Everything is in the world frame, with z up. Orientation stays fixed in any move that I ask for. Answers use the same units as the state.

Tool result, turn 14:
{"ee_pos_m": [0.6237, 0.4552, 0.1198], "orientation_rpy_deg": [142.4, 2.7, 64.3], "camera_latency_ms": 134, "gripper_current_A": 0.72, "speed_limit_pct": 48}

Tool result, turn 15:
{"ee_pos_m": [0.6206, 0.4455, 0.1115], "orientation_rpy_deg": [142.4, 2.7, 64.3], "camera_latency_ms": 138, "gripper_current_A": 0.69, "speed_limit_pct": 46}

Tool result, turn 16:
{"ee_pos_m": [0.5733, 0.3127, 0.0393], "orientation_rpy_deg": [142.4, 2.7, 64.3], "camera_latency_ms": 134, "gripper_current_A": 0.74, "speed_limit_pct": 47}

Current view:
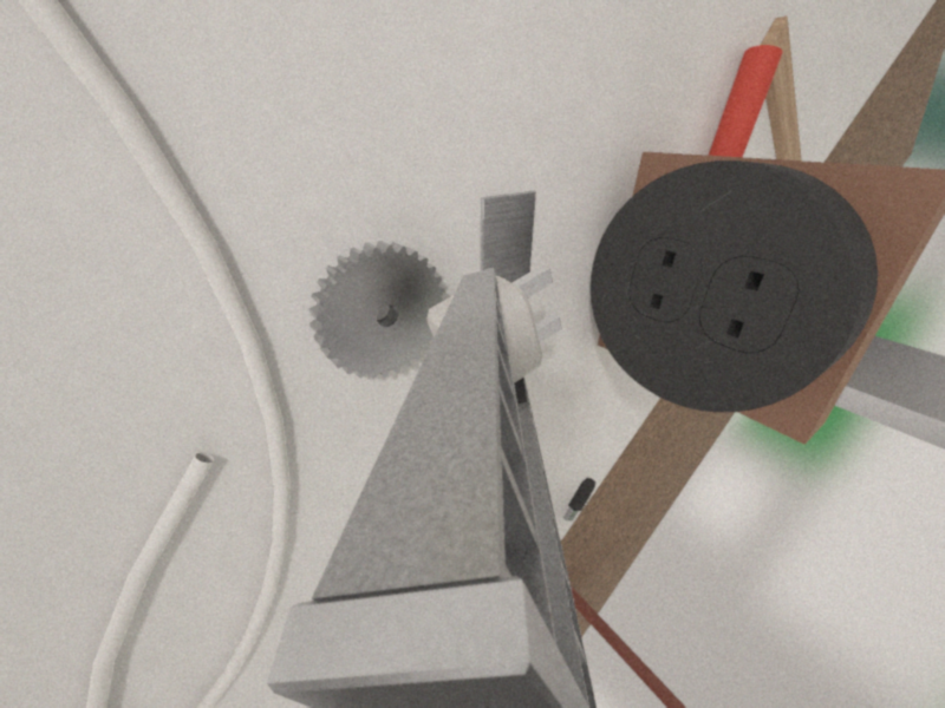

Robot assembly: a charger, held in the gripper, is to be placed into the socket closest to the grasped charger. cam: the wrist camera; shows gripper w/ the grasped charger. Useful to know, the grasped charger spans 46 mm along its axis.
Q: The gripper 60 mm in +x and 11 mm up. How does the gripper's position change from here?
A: [0.0600, 0.0000, 0.0110]

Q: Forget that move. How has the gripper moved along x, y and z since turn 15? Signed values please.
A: [-0.0473, -0.1328, -0.0722]

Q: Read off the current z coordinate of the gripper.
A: 0.0393
